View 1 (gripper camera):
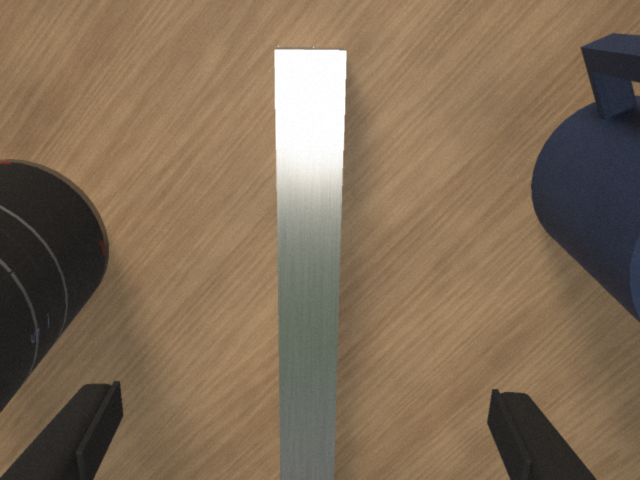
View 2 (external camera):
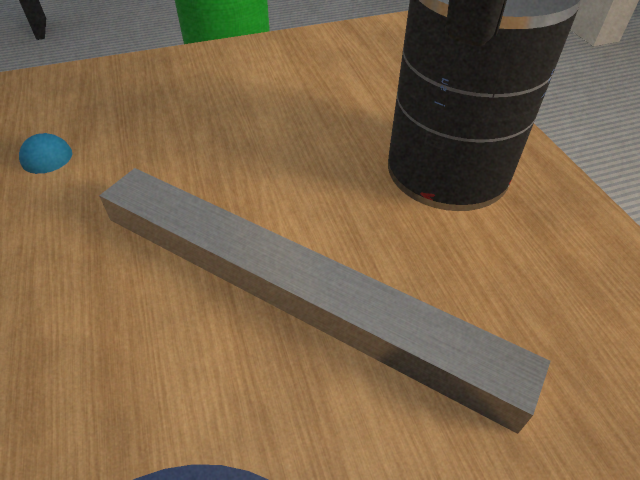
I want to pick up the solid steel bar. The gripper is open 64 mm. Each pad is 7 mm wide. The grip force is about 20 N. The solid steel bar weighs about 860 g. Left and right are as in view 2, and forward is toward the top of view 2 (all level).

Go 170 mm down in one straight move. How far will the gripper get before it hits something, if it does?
About 161 mm
